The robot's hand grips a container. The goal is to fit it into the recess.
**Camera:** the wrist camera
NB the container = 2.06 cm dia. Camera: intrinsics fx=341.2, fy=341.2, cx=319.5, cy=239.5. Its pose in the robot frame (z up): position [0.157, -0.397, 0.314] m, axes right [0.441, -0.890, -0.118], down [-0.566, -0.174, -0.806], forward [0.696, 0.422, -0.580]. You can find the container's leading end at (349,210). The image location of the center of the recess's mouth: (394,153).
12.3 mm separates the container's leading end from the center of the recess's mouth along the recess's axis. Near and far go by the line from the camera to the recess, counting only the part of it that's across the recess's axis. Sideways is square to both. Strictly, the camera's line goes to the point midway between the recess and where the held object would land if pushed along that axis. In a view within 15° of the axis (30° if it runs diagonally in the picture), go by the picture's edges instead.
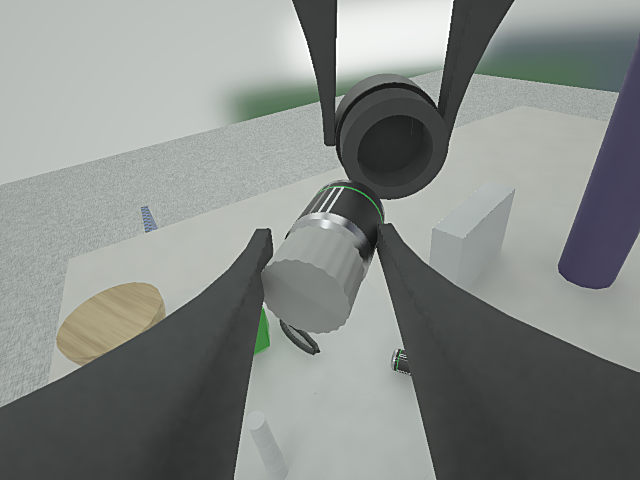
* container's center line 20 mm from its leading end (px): (328,250)
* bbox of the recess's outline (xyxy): [357, 115, 432, 186]
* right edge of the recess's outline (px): (432,140)
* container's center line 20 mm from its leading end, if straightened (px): (356,254)
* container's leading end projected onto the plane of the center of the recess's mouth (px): (346,190)

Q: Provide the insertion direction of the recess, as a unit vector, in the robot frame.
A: [0.89, 0.45, 0.00]

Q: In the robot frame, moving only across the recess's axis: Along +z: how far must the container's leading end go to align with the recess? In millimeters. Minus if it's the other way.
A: 10

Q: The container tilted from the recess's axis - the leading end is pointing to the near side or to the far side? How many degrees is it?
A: 8 deg to the far side

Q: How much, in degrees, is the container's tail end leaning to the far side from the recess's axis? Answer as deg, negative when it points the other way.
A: -8

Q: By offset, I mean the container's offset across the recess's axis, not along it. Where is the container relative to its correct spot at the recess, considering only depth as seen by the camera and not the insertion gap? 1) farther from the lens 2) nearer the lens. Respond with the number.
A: 1

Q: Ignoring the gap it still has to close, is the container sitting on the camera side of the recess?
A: No

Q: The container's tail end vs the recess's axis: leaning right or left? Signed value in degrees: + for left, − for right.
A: 18

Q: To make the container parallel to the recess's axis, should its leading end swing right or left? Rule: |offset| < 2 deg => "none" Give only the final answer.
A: left

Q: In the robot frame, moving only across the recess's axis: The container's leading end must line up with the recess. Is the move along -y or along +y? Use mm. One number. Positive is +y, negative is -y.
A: -13
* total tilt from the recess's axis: 19 deg
